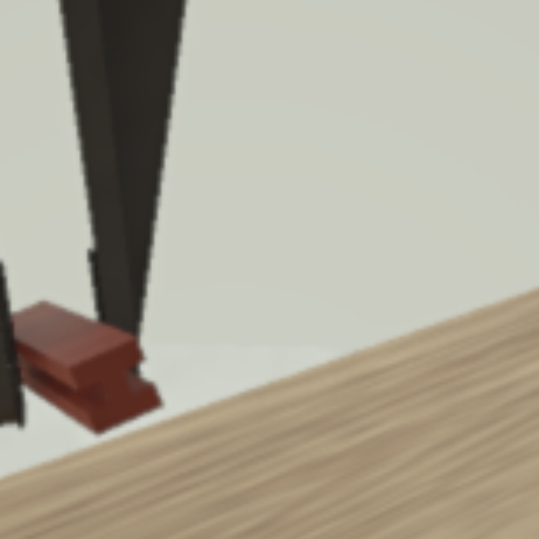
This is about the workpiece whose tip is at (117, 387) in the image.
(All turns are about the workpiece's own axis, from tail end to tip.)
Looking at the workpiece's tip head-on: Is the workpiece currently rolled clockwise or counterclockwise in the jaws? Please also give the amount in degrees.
Counterclockwise, 14.0°

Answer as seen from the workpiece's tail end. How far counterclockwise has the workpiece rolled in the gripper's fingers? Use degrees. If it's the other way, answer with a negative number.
-14.0
